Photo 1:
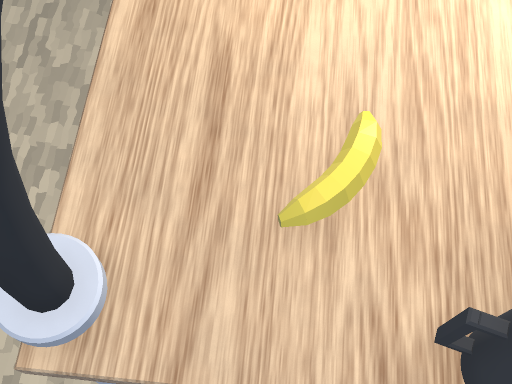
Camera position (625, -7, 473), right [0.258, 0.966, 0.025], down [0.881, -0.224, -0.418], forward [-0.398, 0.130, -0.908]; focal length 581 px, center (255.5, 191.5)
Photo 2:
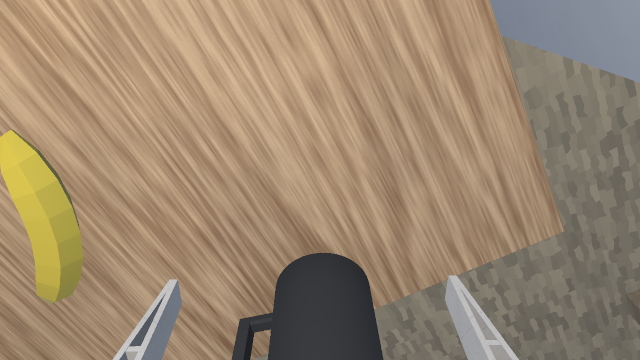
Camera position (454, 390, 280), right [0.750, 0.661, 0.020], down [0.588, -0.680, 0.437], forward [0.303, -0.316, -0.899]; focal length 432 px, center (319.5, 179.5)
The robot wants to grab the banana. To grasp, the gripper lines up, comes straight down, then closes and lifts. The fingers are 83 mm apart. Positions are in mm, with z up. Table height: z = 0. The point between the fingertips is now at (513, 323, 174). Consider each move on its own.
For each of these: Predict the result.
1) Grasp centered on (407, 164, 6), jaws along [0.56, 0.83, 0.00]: It's held firmly, and lifts cleanly.
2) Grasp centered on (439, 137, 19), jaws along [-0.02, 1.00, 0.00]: A finger hits the banana on the way in.
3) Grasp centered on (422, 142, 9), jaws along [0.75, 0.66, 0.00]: It's held firmly, and lifts cleanly.
